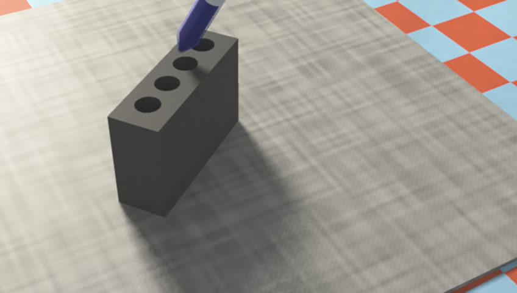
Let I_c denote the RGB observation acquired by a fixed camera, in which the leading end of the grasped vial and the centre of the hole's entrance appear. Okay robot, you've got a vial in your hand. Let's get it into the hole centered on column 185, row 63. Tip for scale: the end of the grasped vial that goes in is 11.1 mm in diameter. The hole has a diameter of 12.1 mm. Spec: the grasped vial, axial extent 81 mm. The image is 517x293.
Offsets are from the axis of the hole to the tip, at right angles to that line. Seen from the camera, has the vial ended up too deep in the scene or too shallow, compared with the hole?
Too deep
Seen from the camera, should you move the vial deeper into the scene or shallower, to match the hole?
Shallower
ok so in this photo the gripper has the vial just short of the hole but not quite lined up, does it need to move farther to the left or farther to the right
farther to the right
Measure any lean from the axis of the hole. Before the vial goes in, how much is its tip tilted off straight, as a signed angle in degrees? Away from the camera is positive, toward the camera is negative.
+17°
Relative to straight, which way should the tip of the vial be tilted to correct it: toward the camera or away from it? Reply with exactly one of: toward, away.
toward
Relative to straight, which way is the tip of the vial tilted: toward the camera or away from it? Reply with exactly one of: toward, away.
away
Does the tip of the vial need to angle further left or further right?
Further right
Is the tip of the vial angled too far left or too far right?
Too far left
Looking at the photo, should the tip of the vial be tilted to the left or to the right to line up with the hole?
To the right.
